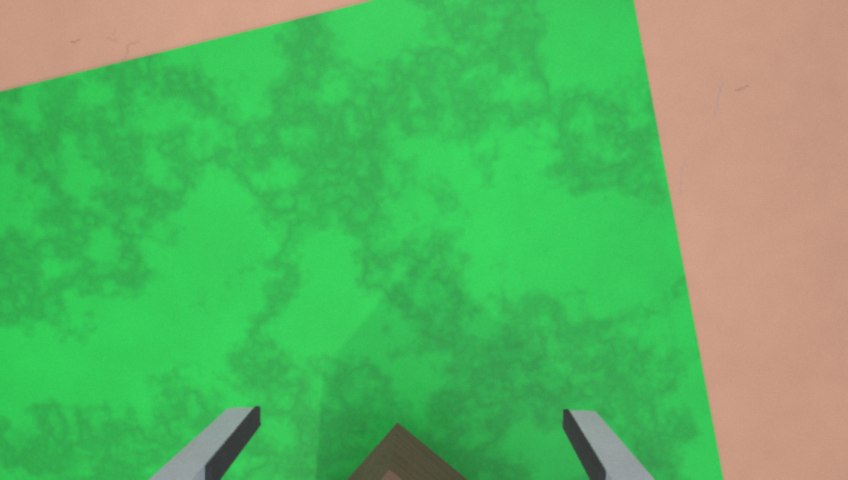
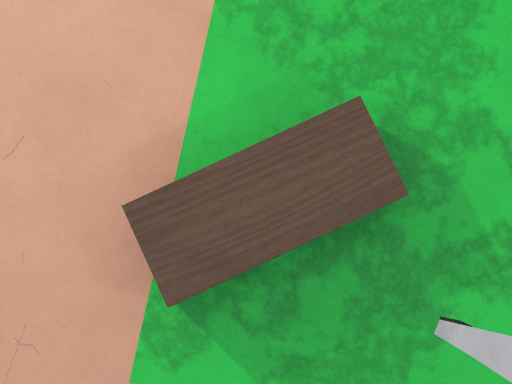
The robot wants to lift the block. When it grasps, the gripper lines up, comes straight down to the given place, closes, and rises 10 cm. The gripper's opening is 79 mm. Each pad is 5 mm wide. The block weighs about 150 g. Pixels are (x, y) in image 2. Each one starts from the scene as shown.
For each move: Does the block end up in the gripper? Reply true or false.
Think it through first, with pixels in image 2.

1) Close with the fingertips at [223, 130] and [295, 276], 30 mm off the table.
Way in: clear.
The fingers overlap it by 7 mm from their tips.
Width at the pads: 52 mm
Once gripped, the pads press on it head-on.
Weight: about 150 g
Center of mass: [264, 203], 3 mm horizontally from the middle of where it's gripped
The pads can hold that.
Answer: true

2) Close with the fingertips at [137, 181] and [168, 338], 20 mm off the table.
Way in: clear.
The fingers overlap it by 16 mm from their tips.
They only catch its edge, so the first finger pushes it aside.
Answer: false

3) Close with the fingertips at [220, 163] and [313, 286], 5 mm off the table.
Way in: clear.
The fingers overlap it by 31 mm from their tips.
Width at the pads: 53 mm
Once gripped, the pads press on it about 10° from head-on.
Weight: about 150 g
Center of mass: [264, 203], 5 mm horizontally from the middle of where it's gripped
The pads can hold that.
Answer: true

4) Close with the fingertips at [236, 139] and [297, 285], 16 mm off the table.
Way in: clear.
The fingers overlap it by 20 mm from their tips.
Width at the pads: 52 mm
Once gripped, the pads press on it head-on.
Weight: about 150 g
Center of mass: [264, 203], 2 mm horizontally from the middle of where it's gripped
The pads can hold that.
Answer: true

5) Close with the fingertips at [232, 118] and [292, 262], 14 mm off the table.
Way in: clear.
The fingers overlap it by 23 mm from their tips.
Width at the pads: 53 mm
Once gripped, the pads press on it head-on.
Weight: about 150 g
Center of mass: [264, 203], 2 mm horizontally from the middle of where it's gripped
The pads can hold that.
Answer: true
